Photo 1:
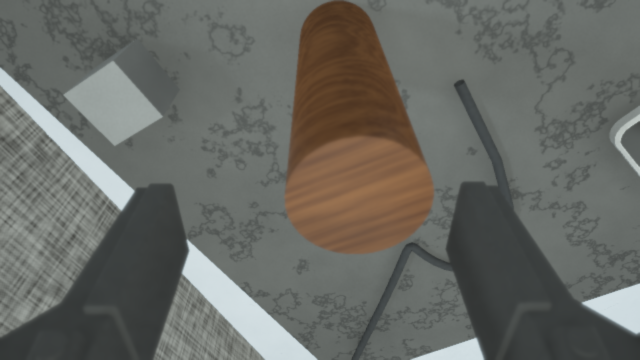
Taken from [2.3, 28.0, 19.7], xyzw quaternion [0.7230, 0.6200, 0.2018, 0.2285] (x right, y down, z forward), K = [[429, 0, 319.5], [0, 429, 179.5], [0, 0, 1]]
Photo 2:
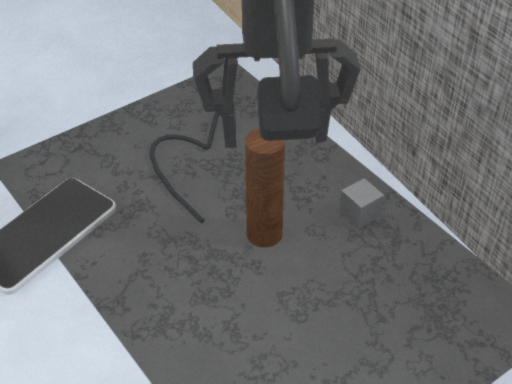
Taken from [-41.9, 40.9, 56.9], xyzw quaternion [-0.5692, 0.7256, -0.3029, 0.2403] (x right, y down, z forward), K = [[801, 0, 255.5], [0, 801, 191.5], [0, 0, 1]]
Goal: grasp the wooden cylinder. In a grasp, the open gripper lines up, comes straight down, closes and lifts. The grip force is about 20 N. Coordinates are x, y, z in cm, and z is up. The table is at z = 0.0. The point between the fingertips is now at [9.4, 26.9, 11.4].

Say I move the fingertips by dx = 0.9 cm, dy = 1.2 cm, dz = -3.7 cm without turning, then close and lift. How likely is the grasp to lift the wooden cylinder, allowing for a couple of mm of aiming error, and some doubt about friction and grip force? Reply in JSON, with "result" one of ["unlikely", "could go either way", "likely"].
{"result": "could go either way"}

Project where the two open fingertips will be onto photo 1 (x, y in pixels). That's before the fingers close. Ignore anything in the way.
[253, 164] and [459, 162]
